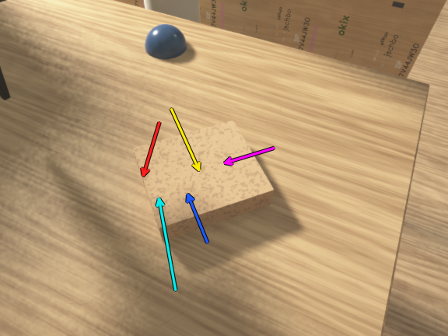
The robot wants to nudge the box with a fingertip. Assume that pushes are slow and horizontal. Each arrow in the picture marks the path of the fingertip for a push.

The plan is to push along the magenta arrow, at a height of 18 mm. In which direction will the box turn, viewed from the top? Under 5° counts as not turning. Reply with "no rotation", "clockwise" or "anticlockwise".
no rotation
